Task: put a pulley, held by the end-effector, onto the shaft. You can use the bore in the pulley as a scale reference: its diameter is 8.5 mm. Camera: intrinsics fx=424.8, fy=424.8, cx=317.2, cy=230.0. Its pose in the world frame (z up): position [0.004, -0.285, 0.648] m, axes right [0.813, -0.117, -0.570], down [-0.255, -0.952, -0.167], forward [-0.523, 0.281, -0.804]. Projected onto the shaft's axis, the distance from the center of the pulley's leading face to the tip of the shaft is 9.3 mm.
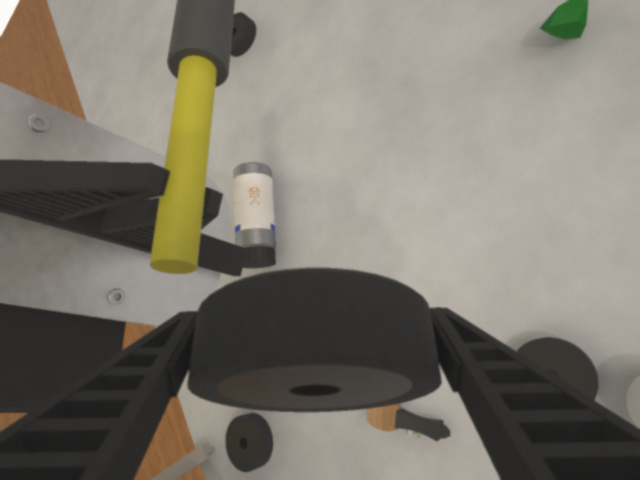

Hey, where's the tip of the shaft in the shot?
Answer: [173, 267]
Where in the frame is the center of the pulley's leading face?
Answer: [314, 317]
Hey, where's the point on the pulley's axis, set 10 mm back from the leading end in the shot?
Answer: [314, 375]
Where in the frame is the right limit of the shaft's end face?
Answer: [196, 267]
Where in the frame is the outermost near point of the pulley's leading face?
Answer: [337, 265]
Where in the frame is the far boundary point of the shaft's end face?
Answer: [176, 274]
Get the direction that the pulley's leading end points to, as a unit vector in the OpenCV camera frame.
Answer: [-0.02, -0.84, 0.54]
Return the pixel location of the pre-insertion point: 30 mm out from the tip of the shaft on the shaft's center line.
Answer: [150, 452]
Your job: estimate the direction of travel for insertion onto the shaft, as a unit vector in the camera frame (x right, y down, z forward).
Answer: [-0.02, -0.91, 0.41]
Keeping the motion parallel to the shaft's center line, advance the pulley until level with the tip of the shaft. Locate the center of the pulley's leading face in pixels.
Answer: [313, 267]
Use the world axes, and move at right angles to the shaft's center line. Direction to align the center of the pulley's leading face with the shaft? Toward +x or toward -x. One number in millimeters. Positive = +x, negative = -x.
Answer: -19.5
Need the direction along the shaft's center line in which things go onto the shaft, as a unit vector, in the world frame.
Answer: [0.00, 0.99, -0.17]
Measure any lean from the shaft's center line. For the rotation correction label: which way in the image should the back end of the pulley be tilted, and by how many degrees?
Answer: Right, 2°
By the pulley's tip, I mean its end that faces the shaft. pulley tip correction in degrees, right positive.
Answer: -2
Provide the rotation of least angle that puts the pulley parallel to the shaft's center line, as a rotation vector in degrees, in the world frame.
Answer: [7, -1, -4]
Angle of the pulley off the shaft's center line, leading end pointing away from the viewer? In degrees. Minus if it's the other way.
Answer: 8
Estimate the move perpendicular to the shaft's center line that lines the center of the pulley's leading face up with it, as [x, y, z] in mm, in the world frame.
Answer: [-19.5, 2.7, 16.2]
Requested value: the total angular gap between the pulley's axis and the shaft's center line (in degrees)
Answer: 8
